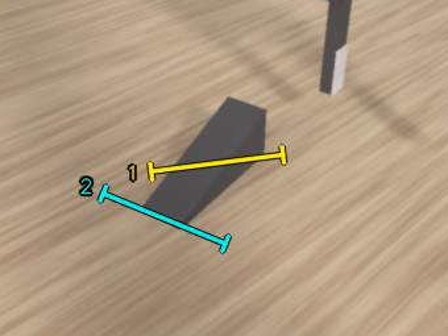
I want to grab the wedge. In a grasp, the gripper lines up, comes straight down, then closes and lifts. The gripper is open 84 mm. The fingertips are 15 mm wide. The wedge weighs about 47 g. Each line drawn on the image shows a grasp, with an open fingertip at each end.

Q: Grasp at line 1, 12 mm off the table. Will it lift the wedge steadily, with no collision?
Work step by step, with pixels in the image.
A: Open fingertips: [151, 171] and [283, 154]
Way in: clear.
The fingers overlap it by 18 mm from their tips.
They meet a corner or a slope.
That's too steep for friction to hold.
Answer: No.
